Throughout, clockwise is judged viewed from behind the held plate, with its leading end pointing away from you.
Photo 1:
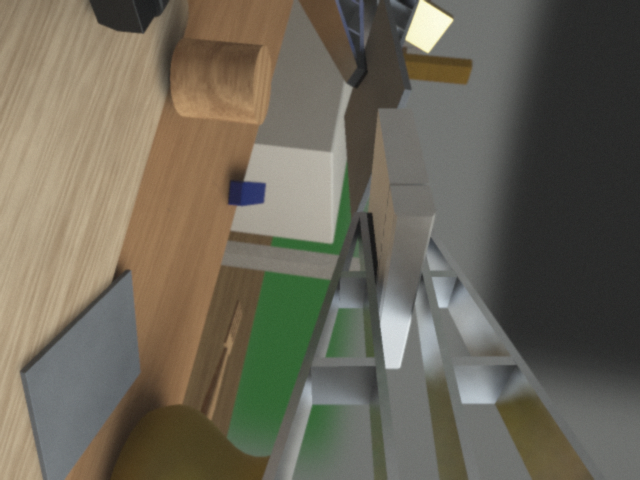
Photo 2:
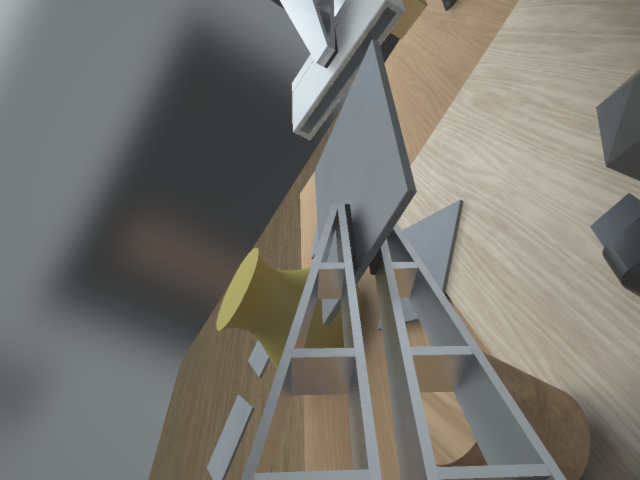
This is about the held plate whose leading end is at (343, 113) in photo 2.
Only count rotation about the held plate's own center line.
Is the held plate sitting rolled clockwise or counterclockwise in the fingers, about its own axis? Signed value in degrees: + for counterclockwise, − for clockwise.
-17
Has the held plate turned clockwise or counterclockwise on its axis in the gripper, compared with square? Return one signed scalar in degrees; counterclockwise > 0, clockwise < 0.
-17
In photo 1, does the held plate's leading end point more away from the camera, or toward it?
toward
